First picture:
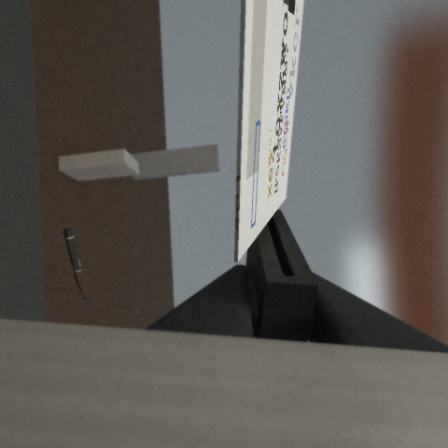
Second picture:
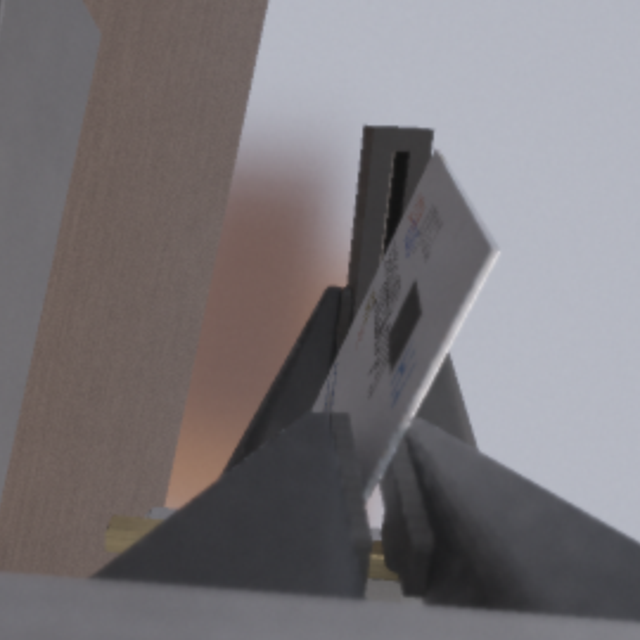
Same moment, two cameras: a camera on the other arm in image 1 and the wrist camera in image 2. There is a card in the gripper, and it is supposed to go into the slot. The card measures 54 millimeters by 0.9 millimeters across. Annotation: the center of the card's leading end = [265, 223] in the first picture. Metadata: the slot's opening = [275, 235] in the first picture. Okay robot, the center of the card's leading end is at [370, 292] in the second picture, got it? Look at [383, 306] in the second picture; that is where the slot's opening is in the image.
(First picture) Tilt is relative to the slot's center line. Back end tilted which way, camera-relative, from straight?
Toward the camera.
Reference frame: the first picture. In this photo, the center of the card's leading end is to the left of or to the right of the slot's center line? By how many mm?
left, 3.2 mm
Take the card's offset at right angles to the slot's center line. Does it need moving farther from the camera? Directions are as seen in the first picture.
No.
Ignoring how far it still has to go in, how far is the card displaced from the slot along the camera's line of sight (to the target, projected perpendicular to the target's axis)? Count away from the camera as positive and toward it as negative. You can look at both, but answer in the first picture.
+2.6 mm
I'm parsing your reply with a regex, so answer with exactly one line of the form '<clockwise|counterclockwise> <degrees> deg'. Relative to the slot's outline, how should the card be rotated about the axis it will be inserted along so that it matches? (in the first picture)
counterclockwise 18 deg
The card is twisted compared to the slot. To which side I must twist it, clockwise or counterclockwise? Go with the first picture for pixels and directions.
Counterclockwise
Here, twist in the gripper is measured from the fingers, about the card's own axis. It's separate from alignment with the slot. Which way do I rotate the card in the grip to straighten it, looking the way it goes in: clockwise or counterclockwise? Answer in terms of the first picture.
counterclockwise
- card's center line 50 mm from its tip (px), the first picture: [279, 8]
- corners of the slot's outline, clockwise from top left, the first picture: [263, 211], [270, 211], [295, 275], [284, 275]
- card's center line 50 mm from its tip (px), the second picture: [368, 380]
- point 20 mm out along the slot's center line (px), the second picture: [391, 329]
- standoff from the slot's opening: 2.4 mm
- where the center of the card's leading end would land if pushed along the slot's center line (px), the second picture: [369, 289]
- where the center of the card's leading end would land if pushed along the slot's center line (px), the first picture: [264, 231]
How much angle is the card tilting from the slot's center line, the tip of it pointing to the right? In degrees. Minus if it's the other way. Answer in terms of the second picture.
3
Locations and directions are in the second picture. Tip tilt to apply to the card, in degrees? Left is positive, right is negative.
+3°
